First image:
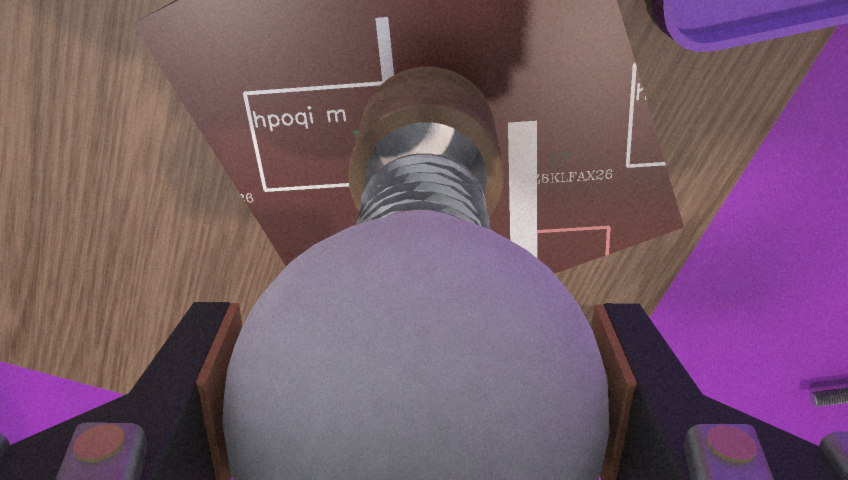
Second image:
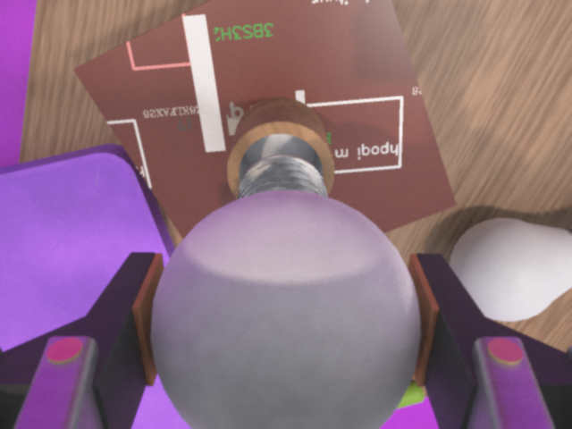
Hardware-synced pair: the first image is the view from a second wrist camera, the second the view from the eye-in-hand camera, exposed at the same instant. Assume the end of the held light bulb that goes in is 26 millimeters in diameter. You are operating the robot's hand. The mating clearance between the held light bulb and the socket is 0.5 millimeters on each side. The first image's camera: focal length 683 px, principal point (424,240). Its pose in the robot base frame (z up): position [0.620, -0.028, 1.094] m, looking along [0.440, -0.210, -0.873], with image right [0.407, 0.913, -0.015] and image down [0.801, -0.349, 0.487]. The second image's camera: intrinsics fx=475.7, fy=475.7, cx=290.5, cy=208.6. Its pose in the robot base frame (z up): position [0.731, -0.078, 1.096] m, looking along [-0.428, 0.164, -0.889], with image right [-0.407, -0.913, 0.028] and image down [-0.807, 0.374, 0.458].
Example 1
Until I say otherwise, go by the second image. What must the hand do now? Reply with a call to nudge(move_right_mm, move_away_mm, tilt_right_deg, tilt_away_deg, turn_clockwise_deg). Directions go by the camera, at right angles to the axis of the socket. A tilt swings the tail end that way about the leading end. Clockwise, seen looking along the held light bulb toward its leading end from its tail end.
nudge(-0.3, 0.0, 0, 0, 0)
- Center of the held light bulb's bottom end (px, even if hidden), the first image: (423,209)
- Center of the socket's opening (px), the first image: (426,180)
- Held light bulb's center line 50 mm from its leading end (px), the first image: (417,370)
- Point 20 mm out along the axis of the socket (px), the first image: (424,222)
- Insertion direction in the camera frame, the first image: [0.02, -0.49, 0.87]
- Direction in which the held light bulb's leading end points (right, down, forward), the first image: [0.02, -0.49, 0.87]
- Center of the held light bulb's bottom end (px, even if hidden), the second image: (282,193)
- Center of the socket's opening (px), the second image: (280,174)
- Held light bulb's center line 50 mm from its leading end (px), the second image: (285,300)
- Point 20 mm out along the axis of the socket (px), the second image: (281,202)
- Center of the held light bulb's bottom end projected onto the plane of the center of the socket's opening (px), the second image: (281,174)
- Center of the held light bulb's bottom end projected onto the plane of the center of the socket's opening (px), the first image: (424,180)

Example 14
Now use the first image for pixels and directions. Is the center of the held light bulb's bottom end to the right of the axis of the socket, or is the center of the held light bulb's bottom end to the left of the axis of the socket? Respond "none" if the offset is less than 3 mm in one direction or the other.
none
